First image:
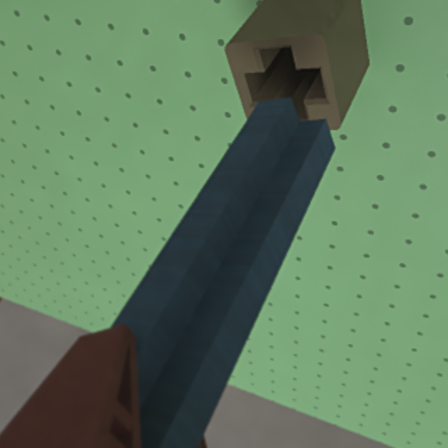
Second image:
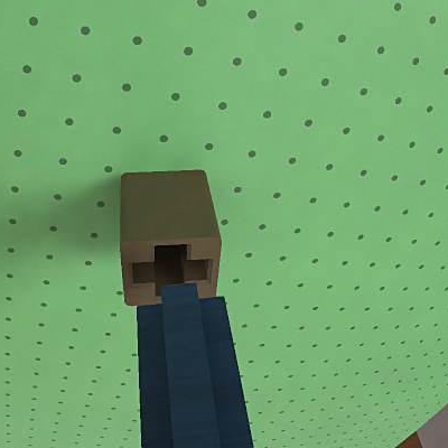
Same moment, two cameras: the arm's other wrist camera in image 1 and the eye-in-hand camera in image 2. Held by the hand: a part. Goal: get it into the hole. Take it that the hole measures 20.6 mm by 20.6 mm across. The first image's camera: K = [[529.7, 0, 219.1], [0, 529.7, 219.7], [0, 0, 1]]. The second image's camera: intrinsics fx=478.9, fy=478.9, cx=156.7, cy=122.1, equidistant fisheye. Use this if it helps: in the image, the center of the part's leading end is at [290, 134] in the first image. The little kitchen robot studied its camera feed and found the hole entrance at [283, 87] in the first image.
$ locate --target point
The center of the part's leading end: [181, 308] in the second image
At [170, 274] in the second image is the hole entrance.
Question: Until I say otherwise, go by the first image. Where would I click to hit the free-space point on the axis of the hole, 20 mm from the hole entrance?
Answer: [253, 134]
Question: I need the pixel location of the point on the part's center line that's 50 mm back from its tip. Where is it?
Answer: [192, 311]
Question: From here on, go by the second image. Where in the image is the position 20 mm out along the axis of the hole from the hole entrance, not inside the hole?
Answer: [176, 333]
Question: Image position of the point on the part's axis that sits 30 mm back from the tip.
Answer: [194, 424]
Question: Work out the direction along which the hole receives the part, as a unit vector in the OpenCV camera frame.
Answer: [-0.05, -0.49, 0.87]
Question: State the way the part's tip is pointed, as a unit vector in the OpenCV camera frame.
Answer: [-0.05, -0.49, 0.87]
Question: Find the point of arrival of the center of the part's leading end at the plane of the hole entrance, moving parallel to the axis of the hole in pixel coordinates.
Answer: [174, 252]
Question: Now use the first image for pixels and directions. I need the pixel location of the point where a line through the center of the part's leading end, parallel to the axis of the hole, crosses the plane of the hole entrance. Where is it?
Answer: [315, 89]
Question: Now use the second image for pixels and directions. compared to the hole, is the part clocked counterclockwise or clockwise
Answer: counterclockwise
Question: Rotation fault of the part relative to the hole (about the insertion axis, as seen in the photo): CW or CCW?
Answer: CCW
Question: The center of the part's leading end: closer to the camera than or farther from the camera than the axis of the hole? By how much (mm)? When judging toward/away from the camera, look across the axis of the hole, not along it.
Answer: Closer, 8.4 mm
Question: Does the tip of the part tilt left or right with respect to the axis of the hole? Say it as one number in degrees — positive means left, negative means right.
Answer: 0
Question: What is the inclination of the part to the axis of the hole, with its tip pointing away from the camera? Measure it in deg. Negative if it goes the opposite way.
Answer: 0
